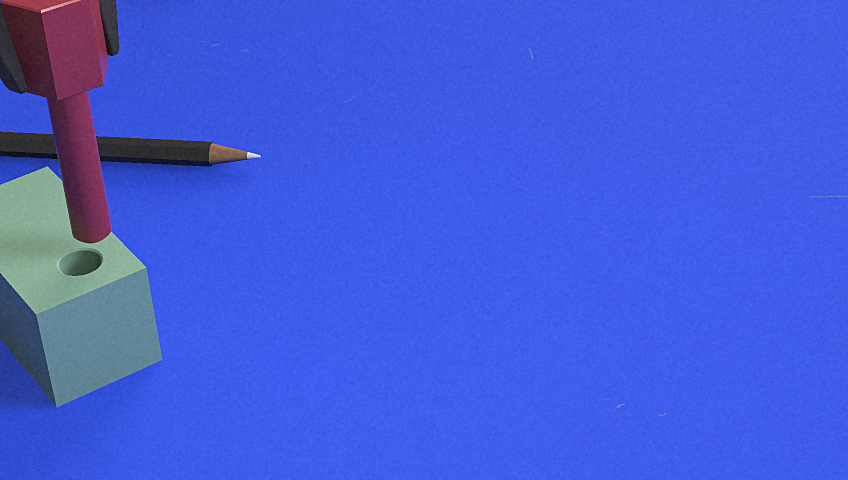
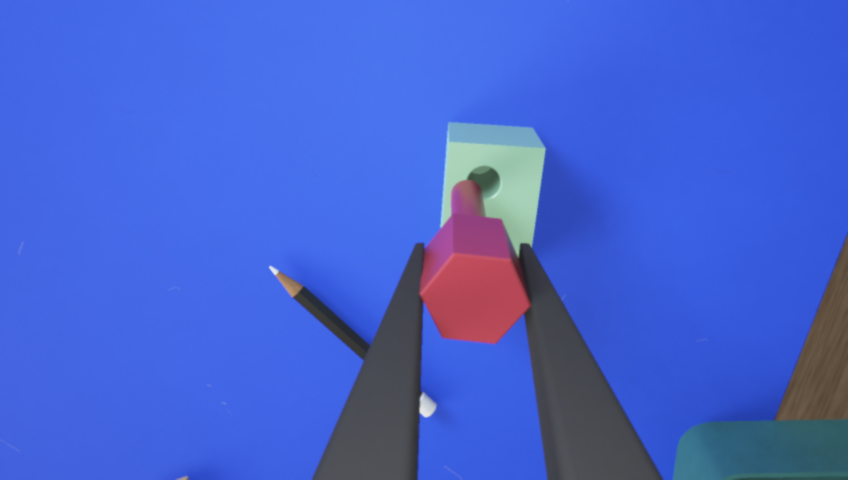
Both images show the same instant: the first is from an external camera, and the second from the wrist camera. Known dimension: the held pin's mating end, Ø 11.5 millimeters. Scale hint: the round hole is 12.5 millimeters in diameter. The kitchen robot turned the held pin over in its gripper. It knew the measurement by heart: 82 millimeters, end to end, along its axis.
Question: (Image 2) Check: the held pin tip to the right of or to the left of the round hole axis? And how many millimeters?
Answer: Left, 6.9 mm
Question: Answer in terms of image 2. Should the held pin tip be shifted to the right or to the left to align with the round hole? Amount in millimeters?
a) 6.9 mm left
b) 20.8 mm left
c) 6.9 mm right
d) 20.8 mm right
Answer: c
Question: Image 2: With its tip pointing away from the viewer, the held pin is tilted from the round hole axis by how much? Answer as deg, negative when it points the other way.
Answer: 0
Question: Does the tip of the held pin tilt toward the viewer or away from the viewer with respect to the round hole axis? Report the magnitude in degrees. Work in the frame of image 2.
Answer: 0 degrees
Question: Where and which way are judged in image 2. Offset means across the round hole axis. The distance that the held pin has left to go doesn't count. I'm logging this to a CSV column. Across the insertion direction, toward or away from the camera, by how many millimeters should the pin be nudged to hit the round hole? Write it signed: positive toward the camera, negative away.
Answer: 1.3
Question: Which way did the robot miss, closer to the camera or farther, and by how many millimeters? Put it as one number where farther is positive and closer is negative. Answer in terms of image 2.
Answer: +1.3 mm
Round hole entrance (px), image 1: x=79, y=261
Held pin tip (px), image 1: x=92, y=234
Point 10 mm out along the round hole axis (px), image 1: x=74, y=234
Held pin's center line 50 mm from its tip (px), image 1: x=66, y=89
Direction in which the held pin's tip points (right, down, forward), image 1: [0.04, 0.80, 0.59]
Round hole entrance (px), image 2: x=483, y=183
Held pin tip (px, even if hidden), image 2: x=466, y=193
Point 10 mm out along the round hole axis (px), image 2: x=485, y=191
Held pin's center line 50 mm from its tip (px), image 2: x=470, y=247
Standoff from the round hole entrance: 5.1 mm
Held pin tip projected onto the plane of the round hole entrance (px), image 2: x=465, y=189
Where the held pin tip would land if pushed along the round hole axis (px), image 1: x=95, y=248
